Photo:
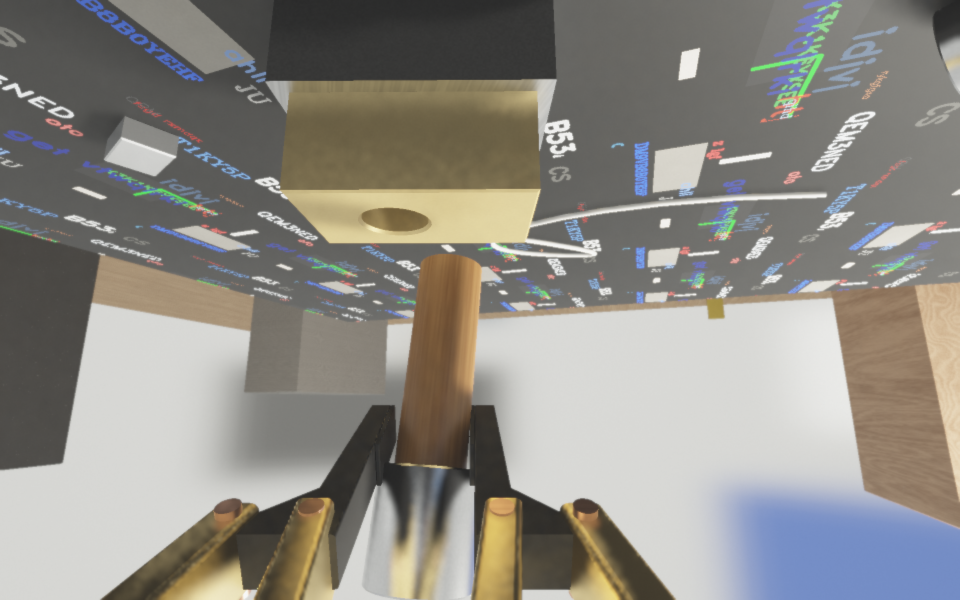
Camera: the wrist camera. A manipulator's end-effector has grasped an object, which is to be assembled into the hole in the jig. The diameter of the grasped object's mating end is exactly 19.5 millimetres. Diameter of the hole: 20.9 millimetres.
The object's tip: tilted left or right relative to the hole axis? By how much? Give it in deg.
right, 5°
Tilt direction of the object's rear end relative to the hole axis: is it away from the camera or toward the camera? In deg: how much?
toward, 10°
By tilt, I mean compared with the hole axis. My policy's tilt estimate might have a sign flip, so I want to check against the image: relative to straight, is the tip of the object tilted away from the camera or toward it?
The tip is tilted away from the camera.
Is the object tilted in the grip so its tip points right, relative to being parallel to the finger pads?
yes
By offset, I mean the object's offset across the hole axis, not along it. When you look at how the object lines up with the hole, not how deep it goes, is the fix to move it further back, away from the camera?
No
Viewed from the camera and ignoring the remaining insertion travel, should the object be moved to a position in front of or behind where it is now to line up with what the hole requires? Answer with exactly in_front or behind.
in_front
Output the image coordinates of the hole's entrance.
(395, 222)
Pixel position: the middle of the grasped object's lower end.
(451, 268)
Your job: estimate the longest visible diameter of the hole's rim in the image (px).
67 px
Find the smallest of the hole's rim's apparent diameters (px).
25 px
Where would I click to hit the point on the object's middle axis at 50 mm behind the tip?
(434, 430)
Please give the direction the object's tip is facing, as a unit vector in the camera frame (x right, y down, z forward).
[0.07, -0.92, 0.38]
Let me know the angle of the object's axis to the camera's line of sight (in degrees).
64°
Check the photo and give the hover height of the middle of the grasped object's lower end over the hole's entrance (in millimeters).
13.6 mm
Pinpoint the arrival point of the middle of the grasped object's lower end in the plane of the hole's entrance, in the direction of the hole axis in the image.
(451, 228)
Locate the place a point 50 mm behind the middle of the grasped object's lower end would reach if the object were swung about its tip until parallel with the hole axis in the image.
(449, 431)
